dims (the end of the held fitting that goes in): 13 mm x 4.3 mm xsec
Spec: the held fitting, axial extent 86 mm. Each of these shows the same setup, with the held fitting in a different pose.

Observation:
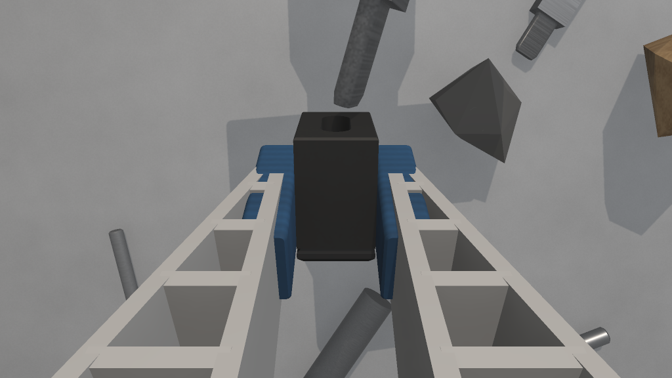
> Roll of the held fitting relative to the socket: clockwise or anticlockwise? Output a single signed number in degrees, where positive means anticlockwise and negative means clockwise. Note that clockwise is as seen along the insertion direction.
-17
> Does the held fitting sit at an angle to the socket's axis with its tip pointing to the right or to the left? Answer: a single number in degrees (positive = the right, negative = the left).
-16
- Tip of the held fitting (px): [346, 104]

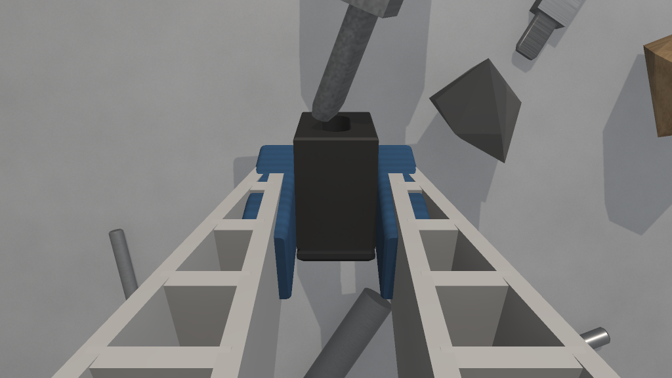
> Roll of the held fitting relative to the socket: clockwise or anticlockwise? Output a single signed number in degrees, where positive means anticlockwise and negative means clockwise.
-14
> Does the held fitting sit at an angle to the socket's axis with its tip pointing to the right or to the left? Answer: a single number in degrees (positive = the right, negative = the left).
-21
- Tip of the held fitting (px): [324, 114]

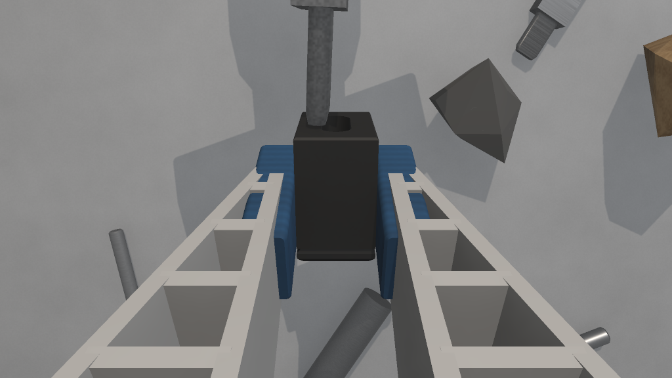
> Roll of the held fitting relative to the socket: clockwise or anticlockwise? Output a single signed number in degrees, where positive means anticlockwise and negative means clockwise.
-2
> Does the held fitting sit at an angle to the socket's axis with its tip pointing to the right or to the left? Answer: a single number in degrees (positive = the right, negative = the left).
-3
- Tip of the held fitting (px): [317, 121]
